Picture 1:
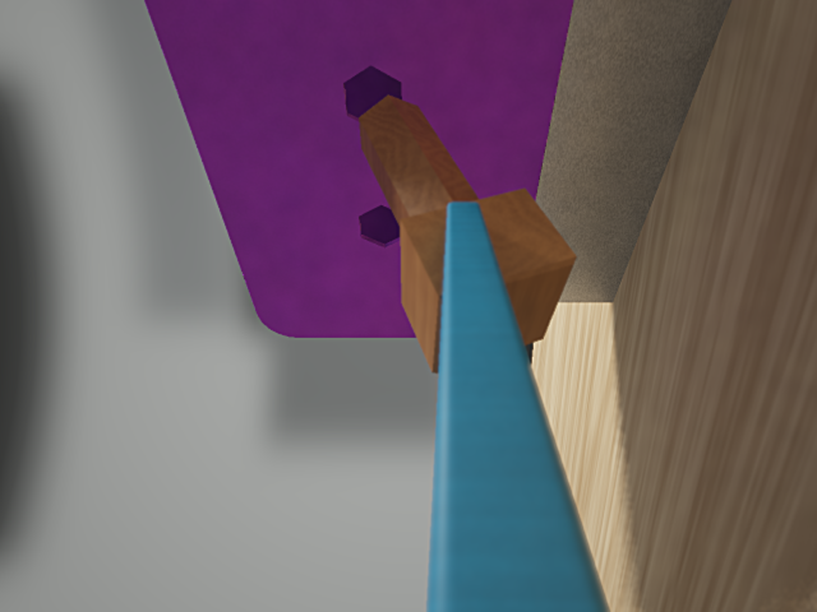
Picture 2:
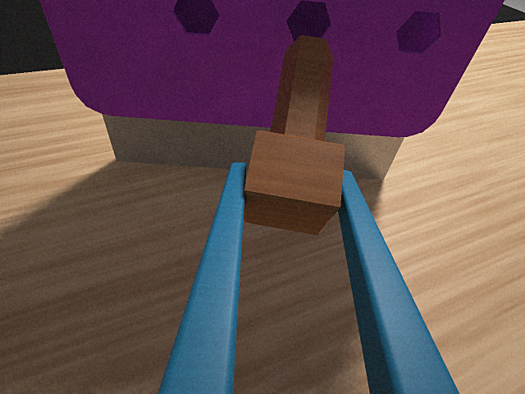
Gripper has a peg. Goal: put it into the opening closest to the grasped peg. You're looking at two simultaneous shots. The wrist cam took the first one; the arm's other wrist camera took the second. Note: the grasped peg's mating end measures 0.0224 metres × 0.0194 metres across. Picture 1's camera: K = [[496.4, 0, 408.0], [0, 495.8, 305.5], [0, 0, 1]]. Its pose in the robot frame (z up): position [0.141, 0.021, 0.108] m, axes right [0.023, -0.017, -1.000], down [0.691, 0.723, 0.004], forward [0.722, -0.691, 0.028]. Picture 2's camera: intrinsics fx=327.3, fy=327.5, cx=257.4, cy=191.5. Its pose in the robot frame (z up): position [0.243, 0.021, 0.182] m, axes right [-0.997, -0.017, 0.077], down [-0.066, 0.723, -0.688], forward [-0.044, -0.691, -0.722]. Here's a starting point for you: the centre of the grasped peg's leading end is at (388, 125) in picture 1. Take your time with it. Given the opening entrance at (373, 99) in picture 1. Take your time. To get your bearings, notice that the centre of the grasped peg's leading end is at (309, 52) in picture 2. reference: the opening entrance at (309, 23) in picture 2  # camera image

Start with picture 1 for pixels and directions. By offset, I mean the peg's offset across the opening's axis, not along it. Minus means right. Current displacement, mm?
-5.9 mm
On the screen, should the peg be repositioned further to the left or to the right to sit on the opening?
It should be repositioned further to the left.
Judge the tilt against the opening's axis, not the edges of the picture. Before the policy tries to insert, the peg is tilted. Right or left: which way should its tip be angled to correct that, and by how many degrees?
Right, 22 degrees
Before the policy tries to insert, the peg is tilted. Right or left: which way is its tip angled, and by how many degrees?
Left, 22 degrees
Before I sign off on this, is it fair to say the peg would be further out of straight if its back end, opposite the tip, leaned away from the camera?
Yes
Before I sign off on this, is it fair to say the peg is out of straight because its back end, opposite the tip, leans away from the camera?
Yes
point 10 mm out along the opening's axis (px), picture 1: (371, 112)
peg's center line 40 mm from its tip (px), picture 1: (433, 205)
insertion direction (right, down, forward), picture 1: [0.02, -0.72, 0.69]
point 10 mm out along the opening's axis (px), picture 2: (310, 31)
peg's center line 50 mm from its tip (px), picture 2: (296, 143)
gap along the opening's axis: 18.9 mm
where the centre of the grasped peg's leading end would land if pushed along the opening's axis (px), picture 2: (306, 36)
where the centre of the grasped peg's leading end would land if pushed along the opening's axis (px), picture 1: (390, 99)
